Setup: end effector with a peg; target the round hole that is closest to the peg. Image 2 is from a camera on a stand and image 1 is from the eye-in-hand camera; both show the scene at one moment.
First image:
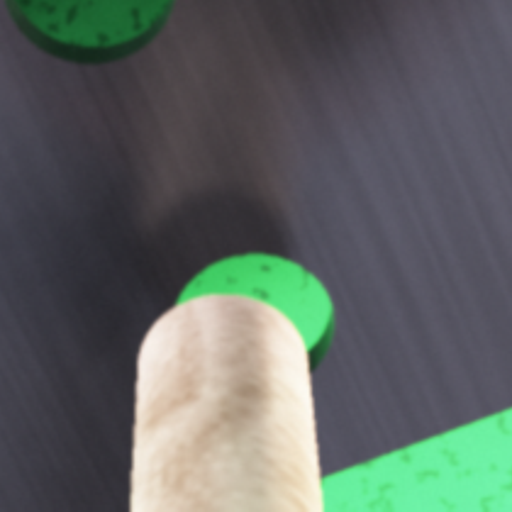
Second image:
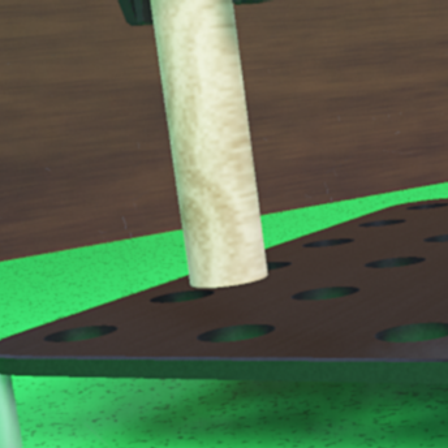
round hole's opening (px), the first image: (253, 326)
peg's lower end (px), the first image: (223, 367)
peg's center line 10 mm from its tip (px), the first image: (224, 445)
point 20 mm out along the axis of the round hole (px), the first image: (262, 474)
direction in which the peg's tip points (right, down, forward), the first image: [-0.04, -0.33, 0.94]
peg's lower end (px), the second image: (229, 279)
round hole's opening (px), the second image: (236, 332)
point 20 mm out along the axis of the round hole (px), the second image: (221, 215)
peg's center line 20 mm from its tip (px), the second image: (213, 162)
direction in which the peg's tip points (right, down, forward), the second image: [0.12, 0.97, 0.19]
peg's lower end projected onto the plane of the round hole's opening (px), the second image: (235, 329)
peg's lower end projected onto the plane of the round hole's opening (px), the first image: (221, 308)
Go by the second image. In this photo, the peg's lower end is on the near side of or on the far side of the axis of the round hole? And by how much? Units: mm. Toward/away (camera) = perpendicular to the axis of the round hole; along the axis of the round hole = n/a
3 mm to the far side
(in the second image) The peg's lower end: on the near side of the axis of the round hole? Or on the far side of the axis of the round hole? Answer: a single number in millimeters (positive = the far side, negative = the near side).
3
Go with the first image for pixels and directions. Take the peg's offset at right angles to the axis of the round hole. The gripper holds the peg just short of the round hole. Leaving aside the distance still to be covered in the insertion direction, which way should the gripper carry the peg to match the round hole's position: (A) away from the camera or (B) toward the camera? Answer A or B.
A
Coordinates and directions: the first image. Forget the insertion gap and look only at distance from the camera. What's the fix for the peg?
Move it away from the camera.
